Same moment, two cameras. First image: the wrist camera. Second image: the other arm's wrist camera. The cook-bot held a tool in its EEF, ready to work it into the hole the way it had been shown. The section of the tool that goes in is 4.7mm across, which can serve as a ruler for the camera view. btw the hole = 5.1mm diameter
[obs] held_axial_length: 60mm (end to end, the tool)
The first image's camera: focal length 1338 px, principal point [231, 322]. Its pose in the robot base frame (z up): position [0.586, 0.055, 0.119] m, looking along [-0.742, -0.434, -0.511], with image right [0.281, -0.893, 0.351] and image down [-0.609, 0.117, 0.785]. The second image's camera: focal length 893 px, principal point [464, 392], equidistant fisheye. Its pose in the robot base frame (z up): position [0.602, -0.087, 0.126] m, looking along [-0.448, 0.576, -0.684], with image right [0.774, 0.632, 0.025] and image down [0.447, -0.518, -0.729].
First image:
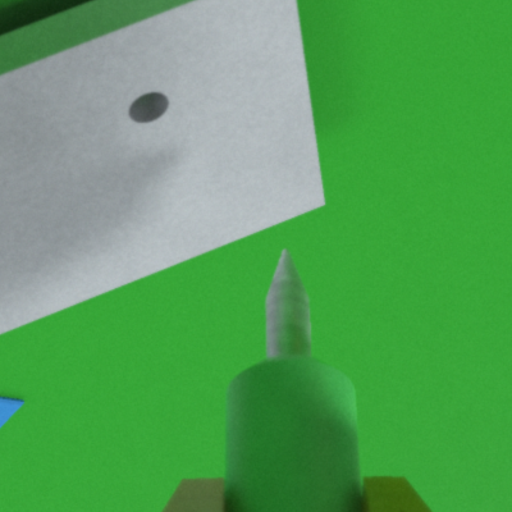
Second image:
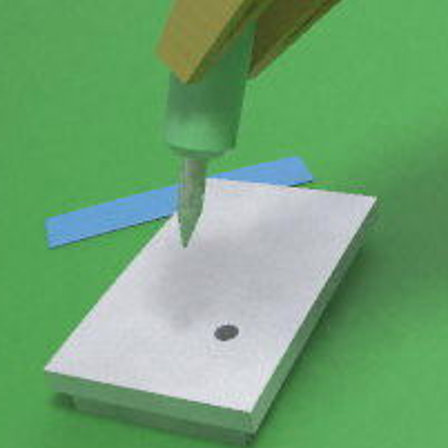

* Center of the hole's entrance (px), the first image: [148, 107]
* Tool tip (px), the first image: [285, 251]
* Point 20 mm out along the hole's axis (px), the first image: [205, 231]
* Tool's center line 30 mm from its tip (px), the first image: [292, 484]
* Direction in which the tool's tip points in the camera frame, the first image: [0.00, -0.80, 0.60]
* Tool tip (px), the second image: [184, 247]
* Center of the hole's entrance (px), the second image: [226, 332]
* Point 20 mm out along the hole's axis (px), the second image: [211, 251]
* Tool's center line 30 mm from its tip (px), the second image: [207, 84]
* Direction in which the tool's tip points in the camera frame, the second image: [-0.22, 0.88, 0.42]
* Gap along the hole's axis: 25.8 mm
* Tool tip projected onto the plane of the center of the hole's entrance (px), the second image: [206, 355]
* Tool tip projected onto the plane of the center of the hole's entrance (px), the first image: [207, 90]

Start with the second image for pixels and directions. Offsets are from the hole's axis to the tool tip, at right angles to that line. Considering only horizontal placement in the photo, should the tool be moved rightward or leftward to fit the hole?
It should be moved rightward.

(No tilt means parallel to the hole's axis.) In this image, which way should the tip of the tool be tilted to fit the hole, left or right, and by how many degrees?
Right, 16.6 degrees

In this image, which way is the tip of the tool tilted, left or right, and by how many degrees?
Left, 16.6 degrees

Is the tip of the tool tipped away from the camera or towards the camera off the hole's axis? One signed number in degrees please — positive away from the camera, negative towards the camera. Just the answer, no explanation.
-13.2

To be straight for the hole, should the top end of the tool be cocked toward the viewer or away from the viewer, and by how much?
Toward the viewer, 13.2°

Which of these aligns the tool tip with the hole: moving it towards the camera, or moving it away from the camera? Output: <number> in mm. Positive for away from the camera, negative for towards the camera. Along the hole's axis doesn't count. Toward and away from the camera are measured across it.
5.7
